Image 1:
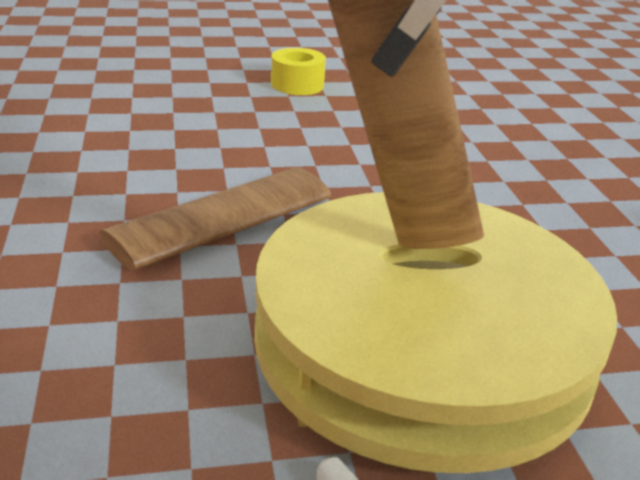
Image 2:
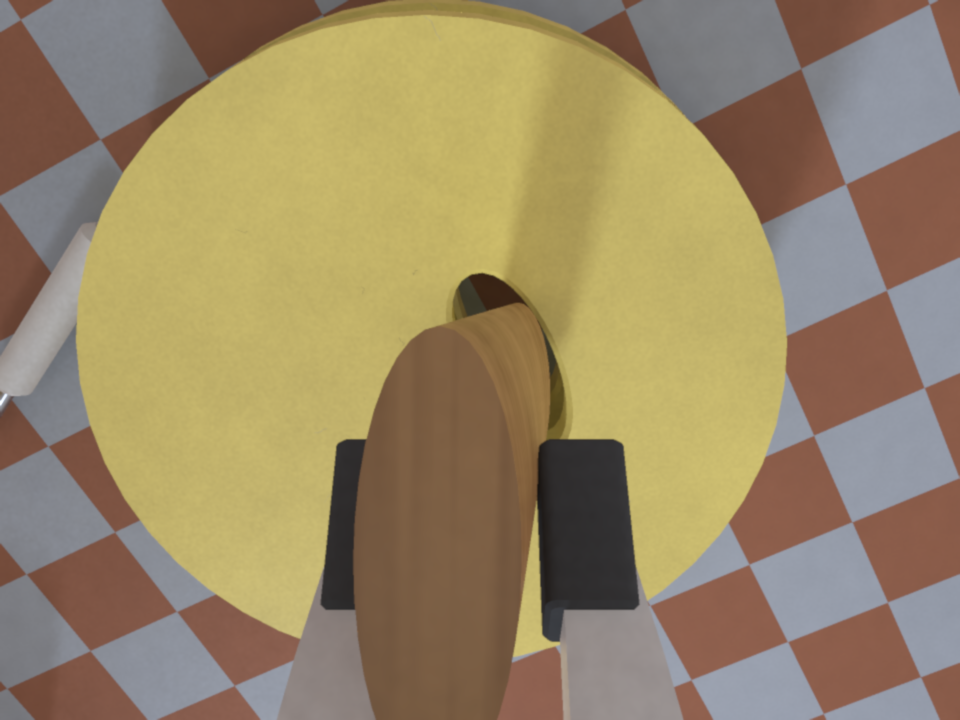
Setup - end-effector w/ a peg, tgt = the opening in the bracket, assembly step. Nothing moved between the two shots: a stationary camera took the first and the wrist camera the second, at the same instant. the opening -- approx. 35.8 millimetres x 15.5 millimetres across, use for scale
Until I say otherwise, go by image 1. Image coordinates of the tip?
(440, 239)
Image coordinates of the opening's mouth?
(431, 255)
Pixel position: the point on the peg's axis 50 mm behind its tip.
(408, 112)
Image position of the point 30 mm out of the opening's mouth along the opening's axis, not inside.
(443, 182)
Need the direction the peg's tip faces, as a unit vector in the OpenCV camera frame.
[0.29, 0.82, 0.50]
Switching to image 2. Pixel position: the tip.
(516, 396)
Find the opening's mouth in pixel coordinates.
(510, 367)
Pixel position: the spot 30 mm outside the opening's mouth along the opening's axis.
(516, 451)
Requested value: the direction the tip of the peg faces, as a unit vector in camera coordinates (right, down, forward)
[0.08, -0.07, 0.99]
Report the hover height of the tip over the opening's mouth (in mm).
7.0 mm
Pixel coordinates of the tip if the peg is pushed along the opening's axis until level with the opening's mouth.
(515, 379)
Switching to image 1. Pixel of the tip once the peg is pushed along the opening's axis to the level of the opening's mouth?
(437, 255)
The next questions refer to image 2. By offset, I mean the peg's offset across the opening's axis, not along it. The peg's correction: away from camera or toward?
Toward the camera.
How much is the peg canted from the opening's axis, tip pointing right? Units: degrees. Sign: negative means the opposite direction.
3.3
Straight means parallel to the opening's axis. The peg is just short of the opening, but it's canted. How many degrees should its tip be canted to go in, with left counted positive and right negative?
+3.3°
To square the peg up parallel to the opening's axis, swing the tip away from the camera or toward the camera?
Toward
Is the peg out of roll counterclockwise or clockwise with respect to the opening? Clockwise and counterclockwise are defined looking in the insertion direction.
Clockwise
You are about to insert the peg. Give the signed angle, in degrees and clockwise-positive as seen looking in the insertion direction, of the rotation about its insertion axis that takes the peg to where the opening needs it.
-22.4°
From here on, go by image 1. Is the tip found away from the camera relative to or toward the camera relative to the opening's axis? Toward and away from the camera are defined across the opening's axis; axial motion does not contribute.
Away
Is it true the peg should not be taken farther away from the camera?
Yes
